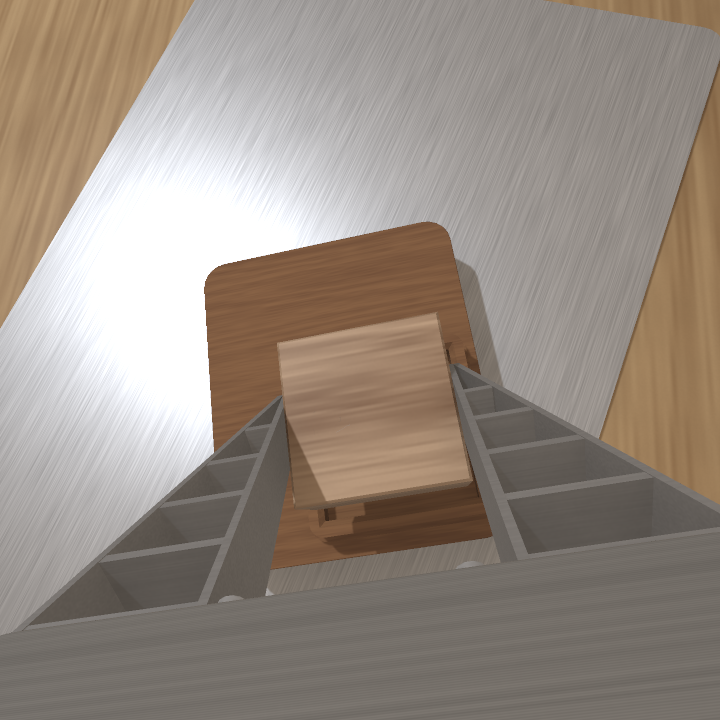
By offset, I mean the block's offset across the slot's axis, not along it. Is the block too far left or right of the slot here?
left
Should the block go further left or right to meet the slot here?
right
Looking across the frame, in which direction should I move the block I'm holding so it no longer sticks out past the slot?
To the right.
